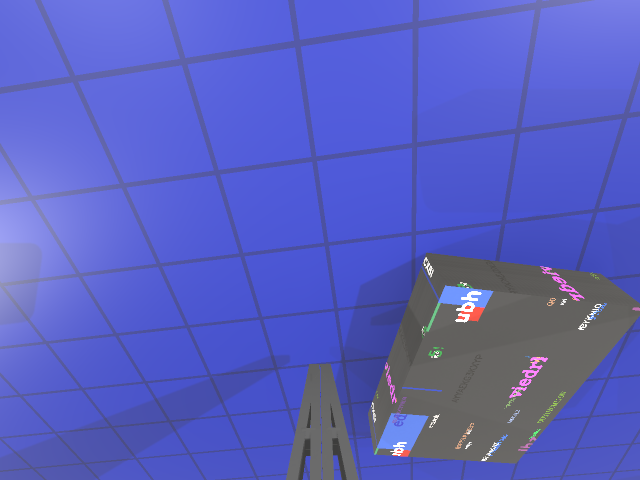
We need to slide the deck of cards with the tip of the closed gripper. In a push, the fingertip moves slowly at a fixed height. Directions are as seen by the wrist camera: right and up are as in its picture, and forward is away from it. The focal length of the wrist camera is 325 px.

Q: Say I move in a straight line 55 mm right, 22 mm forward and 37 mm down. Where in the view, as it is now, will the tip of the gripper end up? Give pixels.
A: (444, 432)

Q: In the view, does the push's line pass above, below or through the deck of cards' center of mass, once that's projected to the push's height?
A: Below it

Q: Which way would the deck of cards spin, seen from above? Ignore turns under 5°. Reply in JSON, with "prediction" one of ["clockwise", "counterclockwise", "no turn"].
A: {"prediction": "counterclockwise"}

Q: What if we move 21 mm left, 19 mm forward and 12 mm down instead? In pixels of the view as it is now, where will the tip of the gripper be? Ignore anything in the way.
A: (270, 378)
